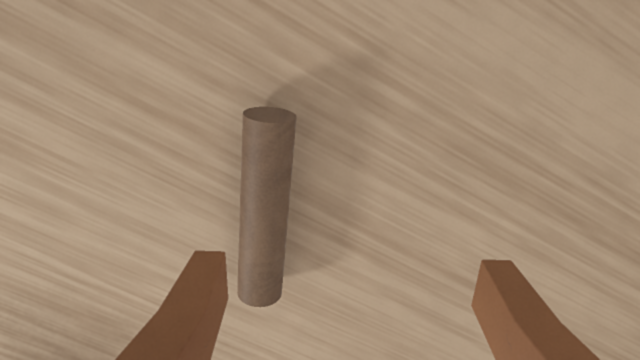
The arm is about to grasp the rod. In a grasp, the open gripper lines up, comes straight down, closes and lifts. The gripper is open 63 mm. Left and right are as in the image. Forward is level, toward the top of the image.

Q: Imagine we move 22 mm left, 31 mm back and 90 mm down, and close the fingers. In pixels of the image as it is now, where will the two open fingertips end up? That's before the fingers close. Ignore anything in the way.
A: (222, 209) and (357, 213)

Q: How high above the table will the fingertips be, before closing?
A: 8 mm

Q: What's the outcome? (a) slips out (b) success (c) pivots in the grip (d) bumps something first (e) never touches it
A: b
